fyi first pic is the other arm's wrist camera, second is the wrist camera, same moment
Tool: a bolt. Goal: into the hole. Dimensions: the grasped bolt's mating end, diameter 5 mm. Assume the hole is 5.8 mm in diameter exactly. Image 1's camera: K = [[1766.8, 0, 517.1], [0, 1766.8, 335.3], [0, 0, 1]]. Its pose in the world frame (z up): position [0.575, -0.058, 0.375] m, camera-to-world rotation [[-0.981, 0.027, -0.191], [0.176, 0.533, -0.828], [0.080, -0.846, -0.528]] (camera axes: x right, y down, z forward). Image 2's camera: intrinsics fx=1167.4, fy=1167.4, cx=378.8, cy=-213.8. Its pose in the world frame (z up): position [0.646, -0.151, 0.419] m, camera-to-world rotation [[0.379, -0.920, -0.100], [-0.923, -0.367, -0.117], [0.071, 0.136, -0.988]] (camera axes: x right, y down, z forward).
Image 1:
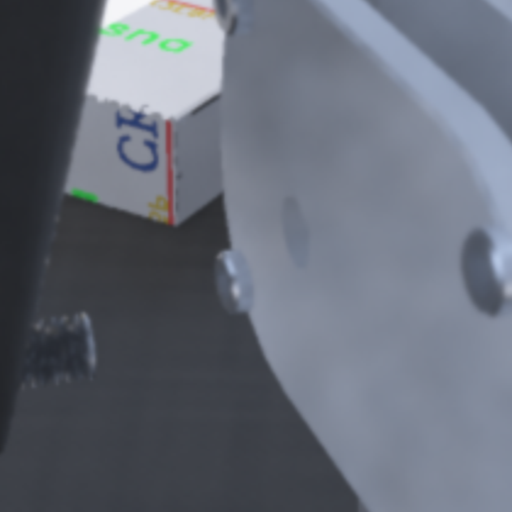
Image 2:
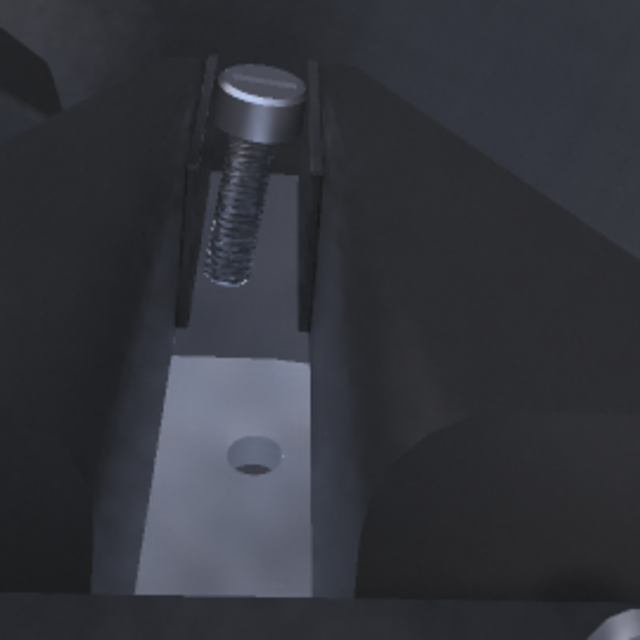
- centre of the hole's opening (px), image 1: x=295, y=232
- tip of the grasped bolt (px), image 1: x=89, y=346
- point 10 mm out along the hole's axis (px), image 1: x=170, y=253
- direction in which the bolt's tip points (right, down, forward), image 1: [0.93, -0.13, 0.34]
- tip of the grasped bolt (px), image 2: x=226, y=273
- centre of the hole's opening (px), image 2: x=254, y=454
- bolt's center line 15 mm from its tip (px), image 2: x=253, y=138
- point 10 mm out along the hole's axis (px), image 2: x=261, y=365
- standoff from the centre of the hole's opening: 17.5 mm
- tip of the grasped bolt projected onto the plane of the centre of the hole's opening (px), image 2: x=215, y=427
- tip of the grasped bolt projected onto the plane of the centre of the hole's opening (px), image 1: x=315, y=303
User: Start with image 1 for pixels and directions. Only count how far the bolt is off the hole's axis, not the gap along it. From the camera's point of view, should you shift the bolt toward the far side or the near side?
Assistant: The far side
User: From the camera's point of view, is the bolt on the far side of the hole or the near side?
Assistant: The near side
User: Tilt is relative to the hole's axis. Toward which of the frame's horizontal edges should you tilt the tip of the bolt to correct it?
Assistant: Toward the top edge
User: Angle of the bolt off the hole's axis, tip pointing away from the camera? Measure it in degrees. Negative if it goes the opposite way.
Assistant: -6
